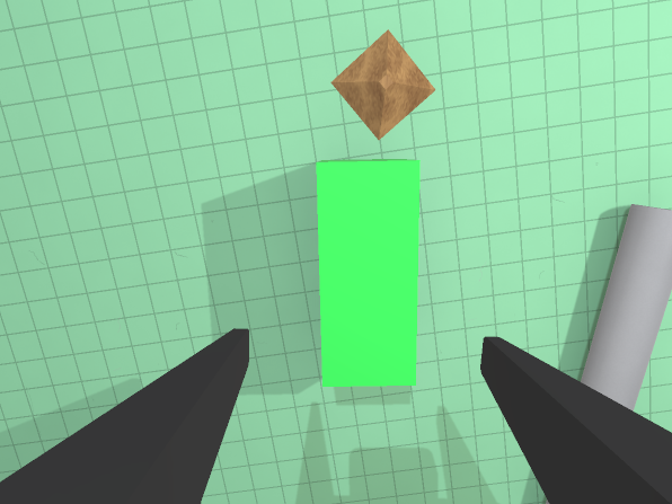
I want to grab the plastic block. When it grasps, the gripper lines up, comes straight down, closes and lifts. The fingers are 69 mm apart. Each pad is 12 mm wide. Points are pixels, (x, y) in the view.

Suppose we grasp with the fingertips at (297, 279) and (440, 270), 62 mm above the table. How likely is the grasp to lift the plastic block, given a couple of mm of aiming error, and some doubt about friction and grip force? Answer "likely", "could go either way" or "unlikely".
likely
